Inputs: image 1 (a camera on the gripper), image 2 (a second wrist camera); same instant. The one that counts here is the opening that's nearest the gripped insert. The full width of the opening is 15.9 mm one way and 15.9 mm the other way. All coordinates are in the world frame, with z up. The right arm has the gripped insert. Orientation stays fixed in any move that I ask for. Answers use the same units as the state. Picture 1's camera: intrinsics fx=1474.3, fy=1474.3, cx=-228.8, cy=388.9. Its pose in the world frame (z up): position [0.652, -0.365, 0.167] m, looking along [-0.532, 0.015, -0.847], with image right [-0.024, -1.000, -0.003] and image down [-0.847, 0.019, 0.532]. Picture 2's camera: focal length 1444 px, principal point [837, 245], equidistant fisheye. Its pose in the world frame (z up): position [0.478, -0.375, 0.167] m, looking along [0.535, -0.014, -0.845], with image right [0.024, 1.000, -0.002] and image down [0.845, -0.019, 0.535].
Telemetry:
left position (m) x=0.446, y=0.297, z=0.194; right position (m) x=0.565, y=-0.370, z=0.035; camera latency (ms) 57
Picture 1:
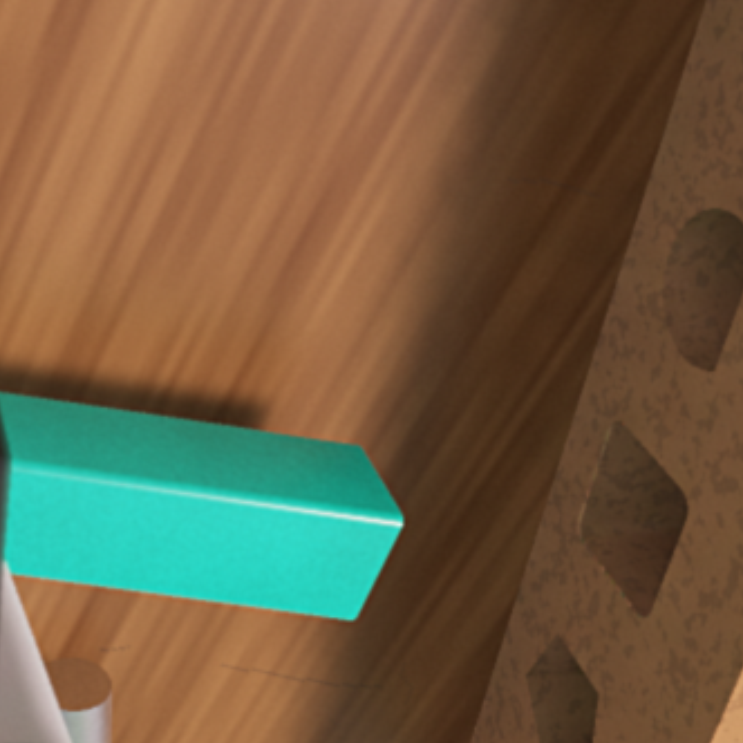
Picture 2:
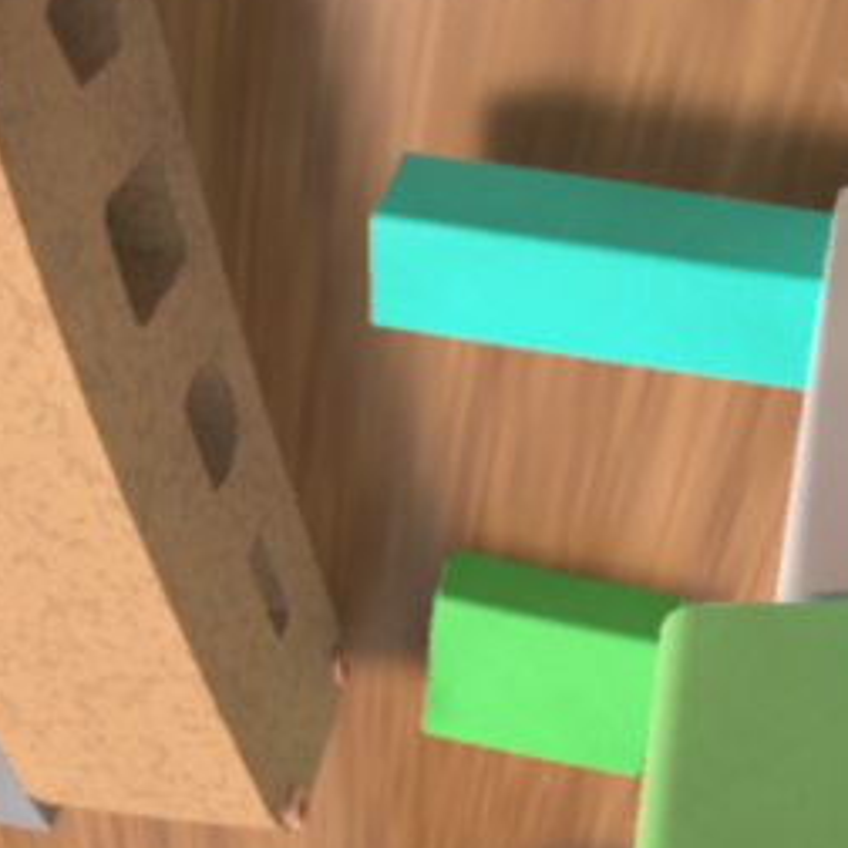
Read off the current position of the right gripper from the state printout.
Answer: x=0.565, y=-0.370, z=0.035
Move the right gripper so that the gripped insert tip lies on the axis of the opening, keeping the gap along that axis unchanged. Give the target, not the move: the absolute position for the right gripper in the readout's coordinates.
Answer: x=0.565, y=-0.370, z=0.034
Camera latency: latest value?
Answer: 57 ms
